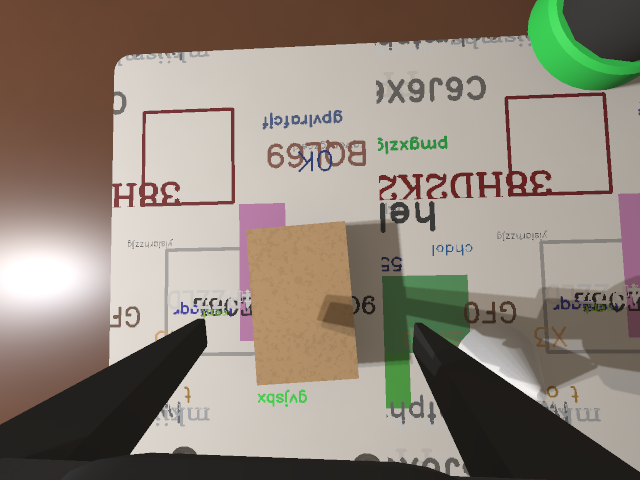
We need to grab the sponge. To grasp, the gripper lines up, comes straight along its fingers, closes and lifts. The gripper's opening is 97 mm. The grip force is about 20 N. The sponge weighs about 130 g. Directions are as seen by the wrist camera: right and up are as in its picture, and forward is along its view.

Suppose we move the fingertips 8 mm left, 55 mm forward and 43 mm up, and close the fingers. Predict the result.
It's held firmly, and lifts cleanly.

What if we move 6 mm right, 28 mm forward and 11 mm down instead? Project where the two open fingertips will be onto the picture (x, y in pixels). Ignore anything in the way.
[237, 333] and [407, 337]

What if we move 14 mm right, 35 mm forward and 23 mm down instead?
[253, 349] and [416, 353]

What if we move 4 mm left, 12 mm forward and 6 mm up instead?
[208, 313] and [398, 316]
